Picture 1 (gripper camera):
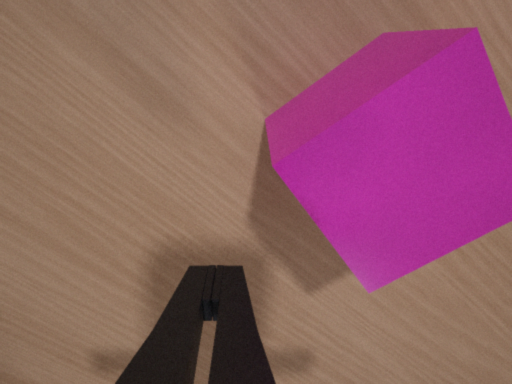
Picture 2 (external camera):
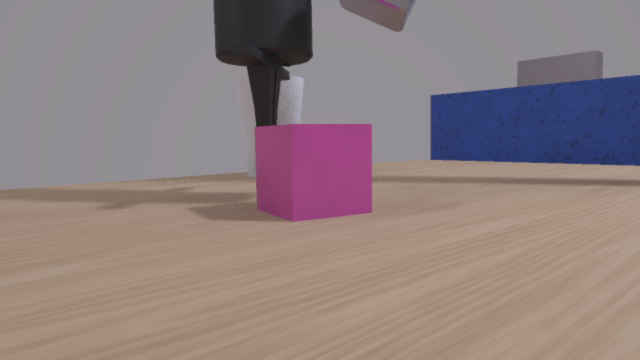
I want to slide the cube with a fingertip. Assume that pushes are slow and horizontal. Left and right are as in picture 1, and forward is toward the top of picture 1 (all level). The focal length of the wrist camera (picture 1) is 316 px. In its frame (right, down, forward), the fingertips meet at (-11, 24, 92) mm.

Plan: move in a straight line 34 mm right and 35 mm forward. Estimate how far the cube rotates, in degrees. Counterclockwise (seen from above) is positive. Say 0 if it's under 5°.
-16

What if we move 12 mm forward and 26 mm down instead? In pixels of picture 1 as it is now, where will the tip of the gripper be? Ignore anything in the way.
(222, 197)

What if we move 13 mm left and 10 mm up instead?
(164, 299)

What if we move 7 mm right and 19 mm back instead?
(240, 321)

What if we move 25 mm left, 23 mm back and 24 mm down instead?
(161, 280)

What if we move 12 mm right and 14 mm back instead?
(259, 310)

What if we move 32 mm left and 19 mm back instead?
(118, 321)
